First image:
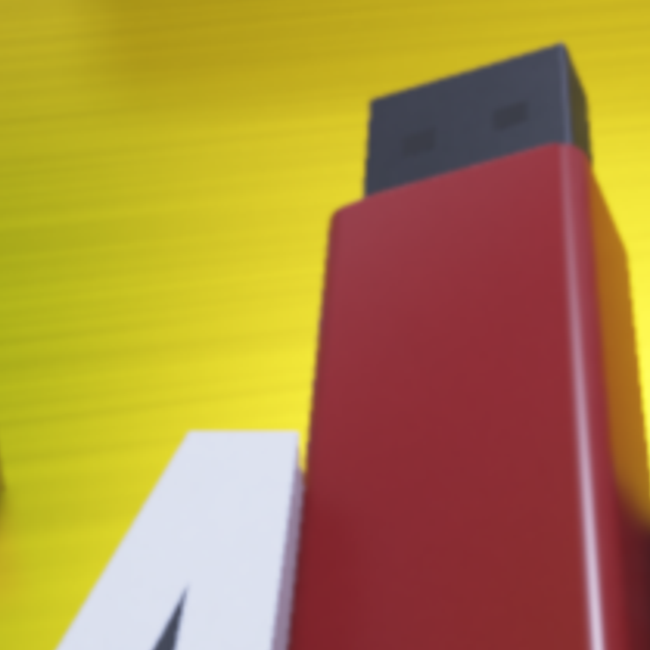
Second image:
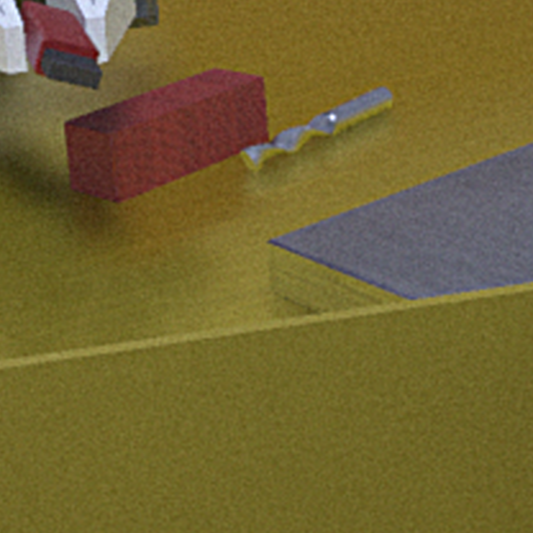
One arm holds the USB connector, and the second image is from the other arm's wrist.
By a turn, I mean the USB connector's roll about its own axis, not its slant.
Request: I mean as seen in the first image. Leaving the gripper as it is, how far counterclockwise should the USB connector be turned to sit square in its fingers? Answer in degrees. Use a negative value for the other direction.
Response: -20
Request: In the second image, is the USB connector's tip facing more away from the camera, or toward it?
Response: toward
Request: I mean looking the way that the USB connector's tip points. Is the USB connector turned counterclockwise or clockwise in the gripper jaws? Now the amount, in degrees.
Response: counterclockwise, 20°
